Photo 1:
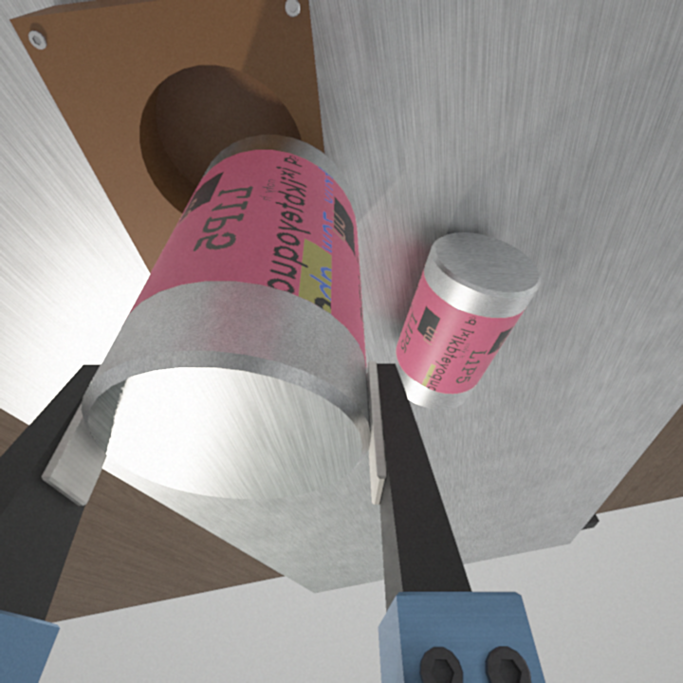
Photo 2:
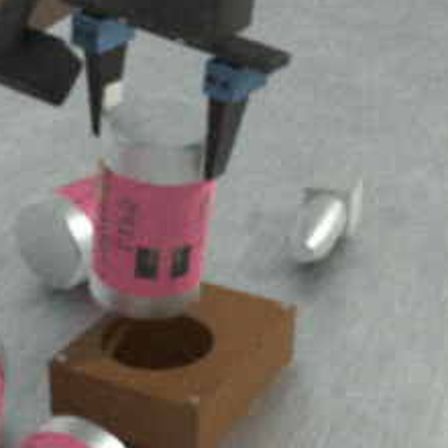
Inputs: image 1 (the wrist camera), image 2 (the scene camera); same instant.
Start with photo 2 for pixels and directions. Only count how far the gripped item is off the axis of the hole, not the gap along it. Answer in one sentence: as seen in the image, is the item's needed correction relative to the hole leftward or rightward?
Its needed correction is rightward.
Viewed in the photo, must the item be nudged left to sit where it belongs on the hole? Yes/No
No
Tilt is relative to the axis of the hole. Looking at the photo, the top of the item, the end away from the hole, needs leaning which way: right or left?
left
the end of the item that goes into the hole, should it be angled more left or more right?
right
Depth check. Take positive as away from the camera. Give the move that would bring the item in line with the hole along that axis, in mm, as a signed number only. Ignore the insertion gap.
-24.0
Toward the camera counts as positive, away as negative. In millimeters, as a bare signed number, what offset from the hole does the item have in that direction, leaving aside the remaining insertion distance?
-24.0
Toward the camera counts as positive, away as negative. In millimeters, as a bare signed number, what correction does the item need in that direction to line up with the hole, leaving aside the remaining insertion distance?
24.0
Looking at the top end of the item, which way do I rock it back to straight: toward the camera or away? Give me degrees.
Away from the camera, 4°
